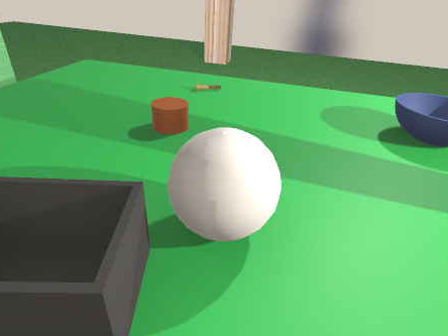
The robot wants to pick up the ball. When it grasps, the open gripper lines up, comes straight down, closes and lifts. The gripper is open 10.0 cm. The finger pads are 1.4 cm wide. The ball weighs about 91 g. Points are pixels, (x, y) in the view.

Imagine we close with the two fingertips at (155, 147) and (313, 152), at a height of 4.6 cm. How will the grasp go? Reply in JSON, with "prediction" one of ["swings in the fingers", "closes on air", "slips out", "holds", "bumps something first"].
{"prediction": "slips out"}
